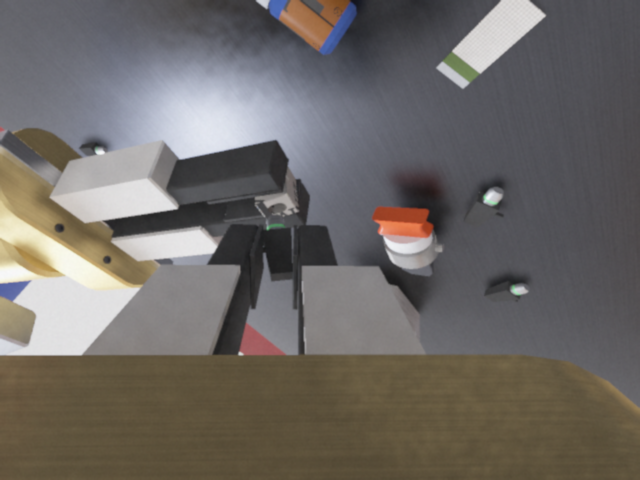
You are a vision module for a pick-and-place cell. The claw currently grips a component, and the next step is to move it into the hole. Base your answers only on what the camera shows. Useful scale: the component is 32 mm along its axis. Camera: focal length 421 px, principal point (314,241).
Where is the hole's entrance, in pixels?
(277,208)
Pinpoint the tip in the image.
(274,217)
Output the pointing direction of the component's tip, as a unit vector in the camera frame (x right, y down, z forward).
[-0.15, -0.78, 0.61]
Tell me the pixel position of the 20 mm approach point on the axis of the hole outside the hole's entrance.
(279,243)
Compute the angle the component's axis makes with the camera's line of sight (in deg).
48 degrees
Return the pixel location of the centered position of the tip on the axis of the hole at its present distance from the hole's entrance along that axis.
(278,220)
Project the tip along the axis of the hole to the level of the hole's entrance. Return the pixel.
(274,205)
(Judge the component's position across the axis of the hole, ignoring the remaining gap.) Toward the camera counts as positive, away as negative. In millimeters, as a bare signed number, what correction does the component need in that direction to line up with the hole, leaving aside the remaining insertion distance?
-3
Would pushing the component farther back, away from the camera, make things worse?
No
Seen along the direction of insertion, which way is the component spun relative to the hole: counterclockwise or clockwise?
It's spun clockwise.
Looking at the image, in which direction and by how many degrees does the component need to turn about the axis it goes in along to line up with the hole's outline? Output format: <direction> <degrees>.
counterclockwise 24
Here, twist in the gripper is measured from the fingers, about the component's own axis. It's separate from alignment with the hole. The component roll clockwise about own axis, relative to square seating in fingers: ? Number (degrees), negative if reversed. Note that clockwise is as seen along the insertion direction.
0
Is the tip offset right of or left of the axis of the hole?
Left
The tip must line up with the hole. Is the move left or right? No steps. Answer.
Right
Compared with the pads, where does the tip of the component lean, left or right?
Left
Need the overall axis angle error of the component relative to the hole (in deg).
3 degrees
